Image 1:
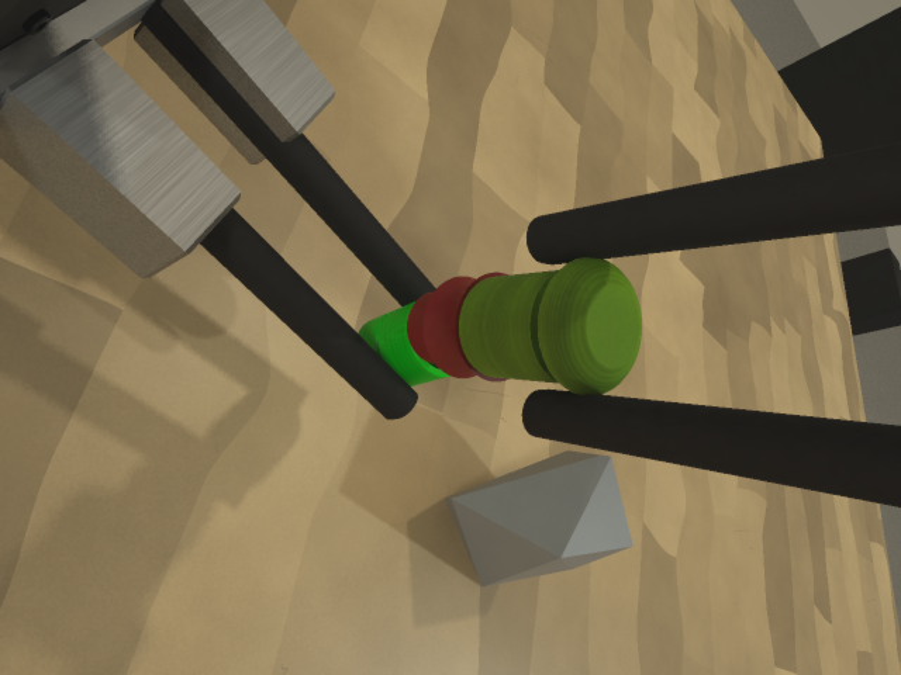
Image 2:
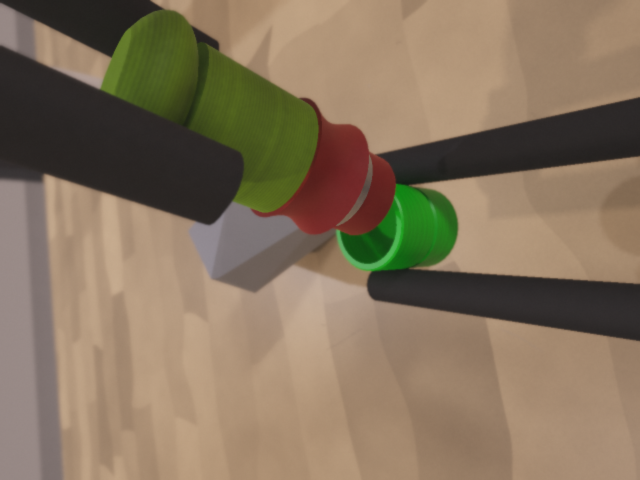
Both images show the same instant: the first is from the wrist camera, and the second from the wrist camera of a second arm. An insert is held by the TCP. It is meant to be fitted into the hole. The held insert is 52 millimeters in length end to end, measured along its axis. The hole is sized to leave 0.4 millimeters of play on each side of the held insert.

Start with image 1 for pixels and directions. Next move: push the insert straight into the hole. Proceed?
No. Swing the insert's back end 11° toward the top of the picture and 11° away from the viewer, pivoting on its tip. Shift the insert 2.4 mm toward the bottom of the picture and 8.6 mm away from the viewer. Then guide it straight in.
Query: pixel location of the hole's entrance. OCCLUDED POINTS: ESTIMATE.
(440, 335)
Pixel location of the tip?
(435, 327)
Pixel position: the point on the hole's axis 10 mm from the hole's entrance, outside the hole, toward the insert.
(468, 326)
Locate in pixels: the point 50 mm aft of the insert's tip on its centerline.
(605, 326)
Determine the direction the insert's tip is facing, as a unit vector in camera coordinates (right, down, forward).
[-0.61, -0.01, 0.80]
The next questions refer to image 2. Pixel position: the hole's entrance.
(366, 226)
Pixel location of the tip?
(365, 197)
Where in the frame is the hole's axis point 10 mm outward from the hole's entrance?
(335, 225)
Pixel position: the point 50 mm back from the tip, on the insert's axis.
(123, 83)
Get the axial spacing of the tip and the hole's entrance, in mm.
7.8 mm
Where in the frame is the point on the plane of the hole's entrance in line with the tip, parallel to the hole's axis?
(389, 199)
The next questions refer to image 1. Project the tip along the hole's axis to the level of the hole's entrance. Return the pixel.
(414, 335)
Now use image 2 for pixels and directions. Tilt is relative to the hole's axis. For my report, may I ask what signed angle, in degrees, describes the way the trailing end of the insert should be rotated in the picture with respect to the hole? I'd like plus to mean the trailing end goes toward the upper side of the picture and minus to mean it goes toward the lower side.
-15°
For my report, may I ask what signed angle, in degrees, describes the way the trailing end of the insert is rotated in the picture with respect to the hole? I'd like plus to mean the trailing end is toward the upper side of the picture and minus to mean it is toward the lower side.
+15°
